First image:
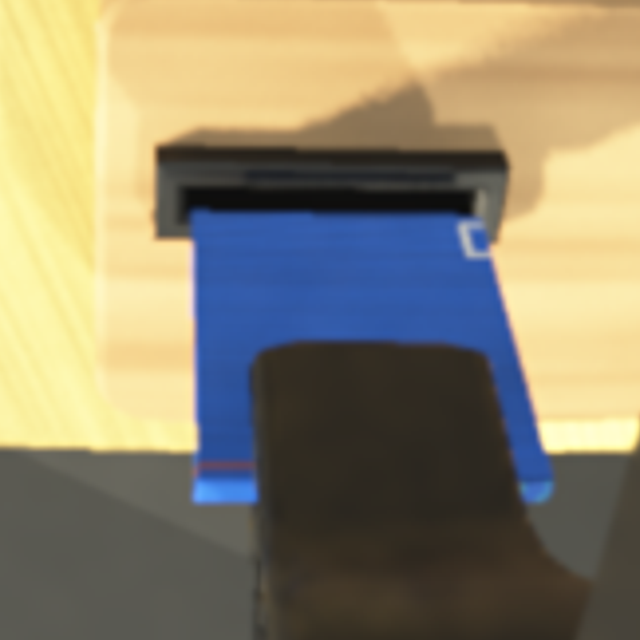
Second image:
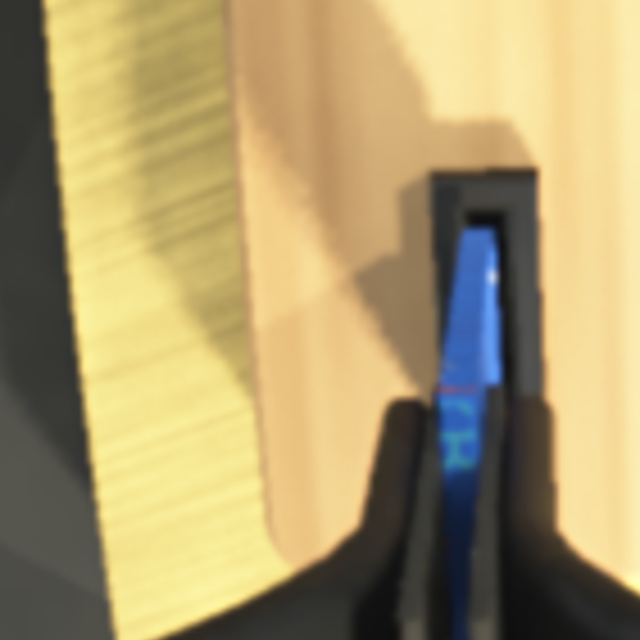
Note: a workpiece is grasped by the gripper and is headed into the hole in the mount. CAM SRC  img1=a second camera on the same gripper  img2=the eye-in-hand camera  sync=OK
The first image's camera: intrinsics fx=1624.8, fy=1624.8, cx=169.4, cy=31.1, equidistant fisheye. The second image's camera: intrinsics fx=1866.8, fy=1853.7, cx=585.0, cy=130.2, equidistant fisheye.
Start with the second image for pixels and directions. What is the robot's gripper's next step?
It's lined up and straight, so push it straight in.

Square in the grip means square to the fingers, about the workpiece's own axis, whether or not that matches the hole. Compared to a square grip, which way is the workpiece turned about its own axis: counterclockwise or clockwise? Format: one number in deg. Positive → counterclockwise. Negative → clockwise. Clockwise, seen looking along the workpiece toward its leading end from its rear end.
0
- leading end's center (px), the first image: [336, 223]
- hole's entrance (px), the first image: [331, 207]
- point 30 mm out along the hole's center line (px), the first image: [367, 448]
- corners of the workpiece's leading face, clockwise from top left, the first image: [191, 210], [481, 215], [477, 235], [190, 231]
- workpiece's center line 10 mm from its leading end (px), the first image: [347, 296]
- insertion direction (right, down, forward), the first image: [0.00, -0.47, 0.89]
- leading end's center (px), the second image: [484, 384]
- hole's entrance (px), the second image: [491, 371]
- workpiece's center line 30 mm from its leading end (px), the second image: [468, 575]
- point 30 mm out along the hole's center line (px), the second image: [477, 553]
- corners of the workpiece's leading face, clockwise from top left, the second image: [463, 229], [492, 228], [505, 529], [477, 530]
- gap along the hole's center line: 3.0 mm
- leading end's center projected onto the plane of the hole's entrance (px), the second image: [486, 369]
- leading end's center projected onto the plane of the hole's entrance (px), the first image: [333, 203]
